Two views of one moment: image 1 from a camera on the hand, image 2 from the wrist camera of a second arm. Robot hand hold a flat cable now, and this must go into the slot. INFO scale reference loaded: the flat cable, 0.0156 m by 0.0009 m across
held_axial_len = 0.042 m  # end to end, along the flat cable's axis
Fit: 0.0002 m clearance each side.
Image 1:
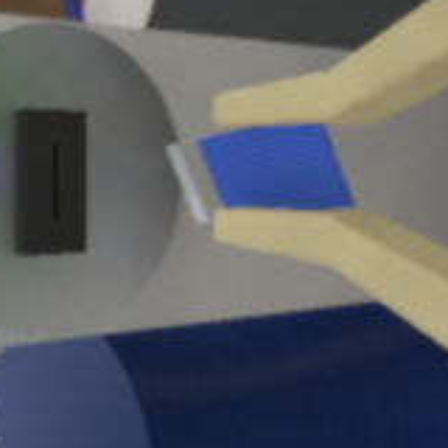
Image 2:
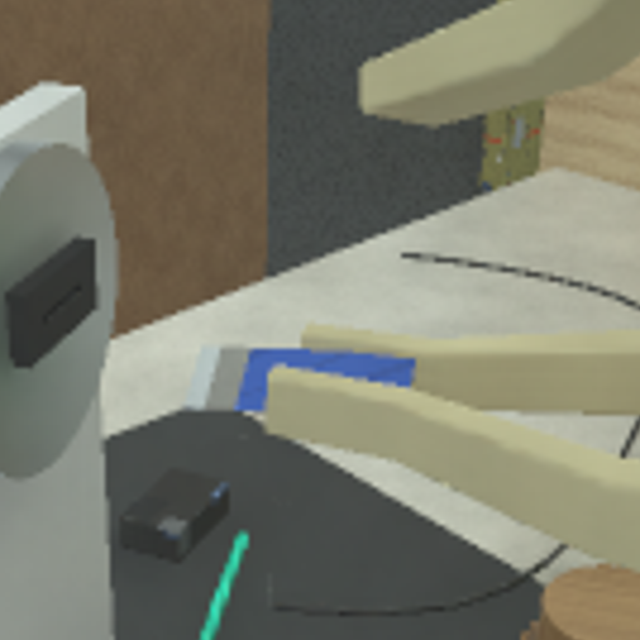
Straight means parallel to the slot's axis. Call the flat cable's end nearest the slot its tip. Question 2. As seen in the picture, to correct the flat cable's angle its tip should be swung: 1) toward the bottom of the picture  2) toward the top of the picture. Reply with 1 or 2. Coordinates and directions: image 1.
2
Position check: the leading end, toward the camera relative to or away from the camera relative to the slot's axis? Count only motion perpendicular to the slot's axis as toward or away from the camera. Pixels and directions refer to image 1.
Away
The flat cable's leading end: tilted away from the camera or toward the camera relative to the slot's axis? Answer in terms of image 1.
Away
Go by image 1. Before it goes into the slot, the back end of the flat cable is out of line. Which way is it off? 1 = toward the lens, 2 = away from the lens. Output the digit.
1
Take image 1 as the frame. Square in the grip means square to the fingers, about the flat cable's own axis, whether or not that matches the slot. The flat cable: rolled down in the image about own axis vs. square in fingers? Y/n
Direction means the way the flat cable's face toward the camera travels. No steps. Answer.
Yes
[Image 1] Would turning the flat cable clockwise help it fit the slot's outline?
Yes.
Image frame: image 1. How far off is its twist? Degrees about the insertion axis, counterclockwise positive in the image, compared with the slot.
+22.2
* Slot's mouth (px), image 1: (56, 181)
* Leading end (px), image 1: (183, 184)
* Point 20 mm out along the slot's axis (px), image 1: (113, 183)
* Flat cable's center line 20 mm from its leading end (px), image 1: (247, 173)
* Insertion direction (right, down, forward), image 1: [-0.60, 0.00, 0.80]
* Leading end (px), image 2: (193, 377)
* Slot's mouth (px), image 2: (63, 302)
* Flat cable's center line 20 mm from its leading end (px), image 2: (294, 380)
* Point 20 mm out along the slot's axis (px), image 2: (158, 318)
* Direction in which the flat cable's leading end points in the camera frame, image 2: [-0.97, -0.05, 0.26]
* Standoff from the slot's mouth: 27.1 mm
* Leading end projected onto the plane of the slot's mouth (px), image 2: (66, 355)
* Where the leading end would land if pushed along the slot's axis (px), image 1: (102, 182)
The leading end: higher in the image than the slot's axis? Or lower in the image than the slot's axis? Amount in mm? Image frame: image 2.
10.1 mm lower
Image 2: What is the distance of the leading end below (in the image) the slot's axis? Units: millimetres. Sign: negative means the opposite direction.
+10.1
